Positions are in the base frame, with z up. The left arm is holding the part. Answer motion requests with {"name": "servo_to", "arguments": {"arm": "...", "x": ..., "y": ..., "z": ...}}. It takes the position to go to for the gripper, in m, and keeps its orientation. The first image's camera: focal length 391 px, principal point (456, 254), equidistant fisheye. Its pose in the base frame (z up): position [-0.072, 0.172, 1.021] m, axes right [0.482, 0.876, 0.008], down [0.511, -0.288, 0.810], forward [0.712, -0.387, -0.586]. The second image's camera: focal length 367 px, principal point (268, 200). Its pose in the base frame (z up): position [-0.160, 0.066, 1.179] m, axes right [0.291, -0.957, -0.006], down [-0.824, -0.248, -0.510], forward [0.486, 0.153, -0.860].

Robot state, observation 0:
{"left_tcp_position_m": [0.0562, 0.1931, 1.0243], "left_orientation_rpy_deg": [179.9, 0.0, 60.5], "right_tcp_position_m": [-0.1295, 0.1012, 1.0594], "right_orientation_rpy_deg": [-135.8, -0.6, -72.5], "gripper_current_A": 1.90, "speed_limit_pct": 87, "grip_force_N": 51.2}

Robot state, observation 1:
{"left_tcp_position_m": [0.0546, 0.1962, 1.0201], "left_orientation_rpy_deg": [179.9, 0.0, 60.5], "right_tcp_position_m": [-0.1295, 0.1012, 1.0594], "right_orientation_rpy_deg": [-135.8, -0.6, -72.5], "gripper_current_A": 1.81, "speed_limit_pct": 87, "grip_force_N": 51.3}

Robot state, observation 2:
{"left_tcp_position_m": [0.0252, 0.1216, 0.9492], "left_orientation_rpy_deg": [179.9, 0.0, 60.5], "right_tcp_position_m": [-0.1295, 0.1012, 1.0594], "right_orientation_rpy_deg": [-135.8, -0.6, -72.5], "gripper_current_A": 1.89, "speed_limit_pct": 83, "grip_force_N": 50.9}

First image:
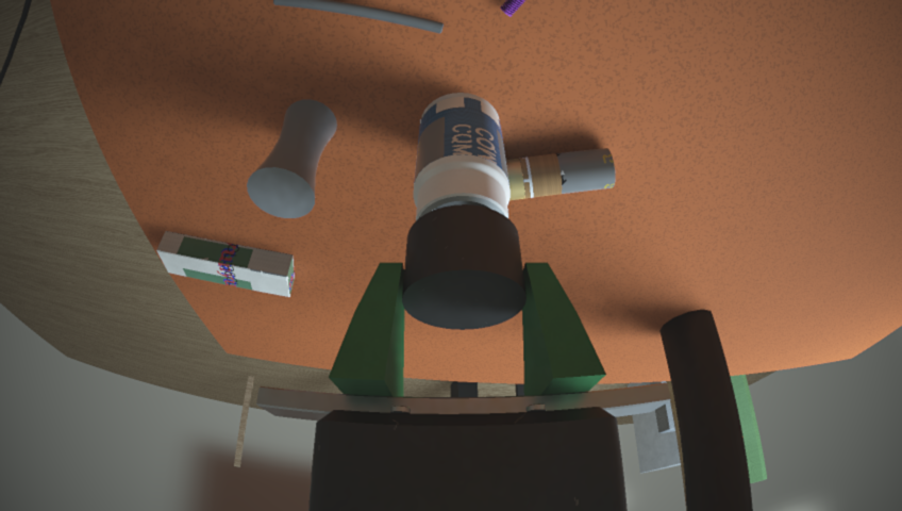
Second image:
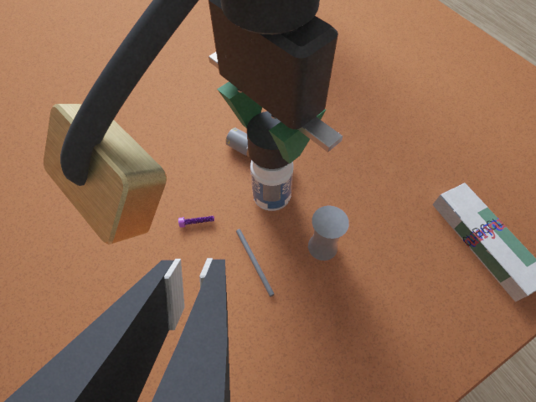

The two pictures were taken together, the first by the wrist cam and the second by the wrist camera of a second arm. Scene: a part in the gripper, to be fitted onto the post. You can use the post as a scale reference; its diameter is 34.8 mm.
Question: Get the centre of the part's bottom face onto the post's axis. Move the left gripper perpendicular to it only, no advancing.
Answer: {"name": "servo_to", "arguments": {"arm": "left", "x": 0.0252, "y": 0.1215, "z": 0.9492}}
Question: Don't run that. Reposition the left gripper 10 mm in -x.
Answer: {"name": "servo_to", "arguments": {"arm": "left", "x": 0.0152, "y": 0.1216, "z": 0.9492}}
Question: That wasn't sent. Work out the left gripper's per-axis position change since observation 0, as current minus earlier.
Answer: [-0.0310, -0.0715, -0.0751]
